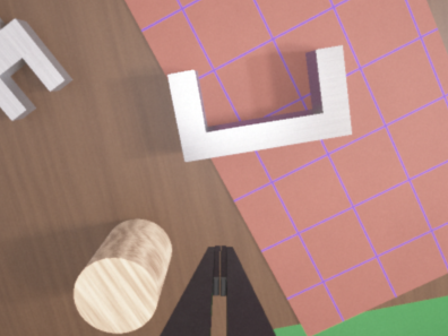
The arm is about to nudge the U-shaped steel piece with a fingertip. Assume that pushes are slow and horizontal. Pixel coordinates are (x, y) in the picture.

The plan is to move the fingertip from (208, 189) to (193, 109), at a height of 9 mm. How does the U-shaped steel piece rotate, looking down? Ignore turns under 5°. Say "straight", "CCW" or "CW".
CW

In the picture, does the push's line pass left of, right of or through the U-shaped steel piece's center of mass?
Left of it

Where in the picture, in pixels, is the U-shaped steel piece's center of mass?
(261, 115)
